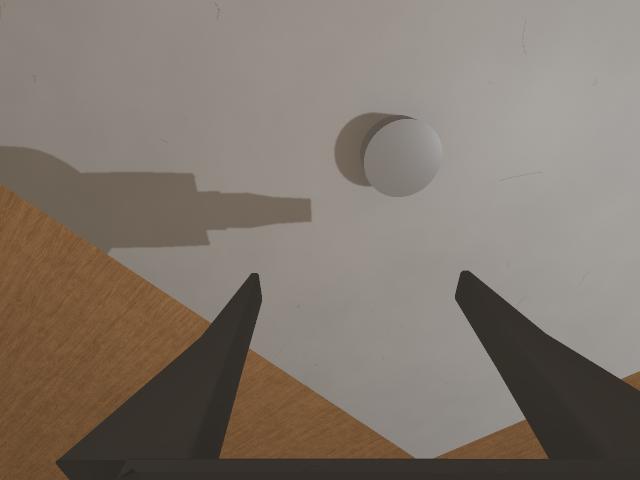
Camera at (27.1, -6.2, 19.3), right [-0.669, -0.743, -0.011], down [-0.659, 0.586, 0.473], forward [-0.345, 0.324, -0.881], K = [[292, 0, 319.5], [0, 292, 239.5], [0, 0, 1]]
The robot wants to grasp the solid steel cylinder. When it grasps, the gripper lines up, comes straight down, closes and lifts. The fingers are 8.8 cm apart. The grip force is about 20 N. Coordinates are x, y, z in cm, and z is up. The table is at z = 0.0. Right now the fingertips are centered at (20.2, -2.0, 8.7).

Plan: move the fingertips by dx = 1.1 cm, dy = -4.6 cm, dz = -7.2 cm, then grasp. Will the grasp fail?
No

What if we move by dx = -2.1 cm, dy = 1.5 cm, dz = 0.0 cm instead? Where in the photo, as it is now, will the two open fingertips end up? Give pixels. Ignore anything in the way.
(272, 328) and (453, 326)

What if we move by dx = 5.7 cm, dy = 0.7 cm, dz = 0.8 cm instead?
(128, 214) and (369, 210)

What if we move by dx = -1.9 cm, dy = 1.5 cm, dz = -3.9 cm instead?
(278, 278) and (424, 276)

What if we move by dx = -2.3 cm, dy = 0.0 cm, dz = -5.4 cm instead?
(303, 256) and (441, 254)

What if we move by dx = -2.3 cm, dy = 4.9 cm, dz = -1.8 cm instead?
(238, 336) and (388, 335)

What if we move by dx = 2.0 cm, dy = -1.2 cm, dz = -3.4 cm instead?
(259, 209) and (430, 207)

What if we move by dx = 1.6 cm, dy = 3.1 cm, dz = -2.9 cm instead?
(211, 268) and (370, 266)
